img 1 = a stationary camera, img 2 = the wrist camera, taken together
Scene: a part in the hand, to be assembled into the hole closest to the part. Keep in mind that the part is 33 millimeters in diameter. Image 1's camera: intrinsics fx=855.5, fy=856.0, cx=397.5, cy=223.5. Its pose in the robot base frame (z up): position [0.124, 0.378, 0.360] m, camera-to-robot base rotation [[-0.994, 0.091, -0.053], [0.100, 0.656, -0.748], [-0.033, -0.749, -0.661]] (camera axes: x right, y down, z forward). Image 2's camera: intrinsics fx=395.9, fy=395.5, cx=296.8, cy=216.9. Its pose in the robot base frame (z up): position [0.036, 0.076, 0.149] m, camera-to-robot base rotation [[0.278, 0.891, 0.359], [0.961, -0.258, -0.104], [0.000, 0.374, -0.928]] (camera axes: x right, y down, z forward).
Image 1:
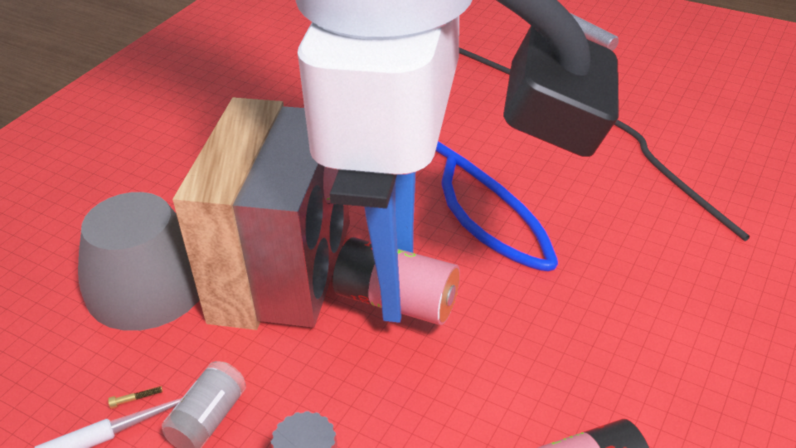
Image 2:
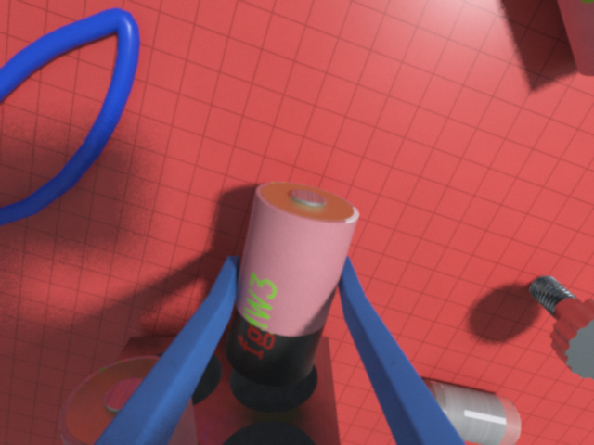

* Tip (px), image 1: (345, 265)
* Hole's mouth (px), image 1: (321, 268)
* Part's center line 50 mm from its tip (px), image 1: (430, 289)
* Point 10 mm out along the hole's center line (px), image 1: (338, 270)
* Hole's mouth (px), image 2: (274, 376)
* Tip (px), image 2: (269, 352)
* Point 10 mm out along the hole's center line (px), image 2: (273, 355)
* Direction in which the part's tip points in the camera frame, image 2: [-0.22, 0.91, 0.36]
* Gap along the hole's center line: 14 mm
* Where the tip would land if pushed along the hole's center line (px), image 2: (270, 381)
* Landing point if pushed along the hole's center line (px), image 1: (321, 263)
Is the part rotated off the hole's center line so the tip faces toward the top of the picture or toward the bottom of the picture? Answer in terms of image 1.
Up
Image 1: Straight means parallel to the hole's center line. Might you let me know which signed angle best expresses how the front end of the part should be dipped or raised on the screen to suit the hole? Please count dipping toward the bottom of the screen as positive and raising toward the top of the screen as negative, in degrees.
+9°
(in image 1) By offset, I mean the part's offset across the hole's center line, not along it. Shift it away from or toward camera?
Away
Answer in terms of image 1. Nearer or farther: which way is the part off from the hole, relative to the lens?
Nearer
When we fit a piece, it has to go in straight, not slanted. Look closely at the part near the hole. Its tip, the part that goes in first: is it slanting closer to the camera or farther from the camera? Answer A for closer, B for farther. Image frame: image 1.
B
